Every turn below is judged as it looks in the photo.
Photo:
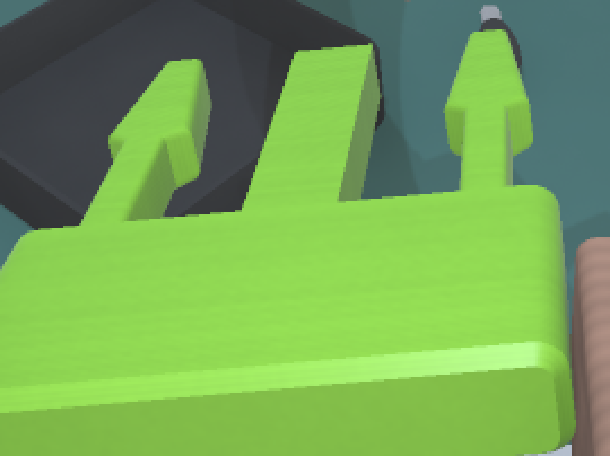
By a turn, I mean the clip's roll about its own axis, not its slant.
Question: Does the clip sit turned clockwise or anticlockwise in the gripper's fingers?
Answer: anticlockwise
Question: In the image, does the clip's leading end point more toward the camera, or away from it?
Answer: away
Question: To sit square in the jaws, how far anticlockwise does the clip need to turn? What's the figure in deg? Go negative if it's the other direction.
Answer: -8
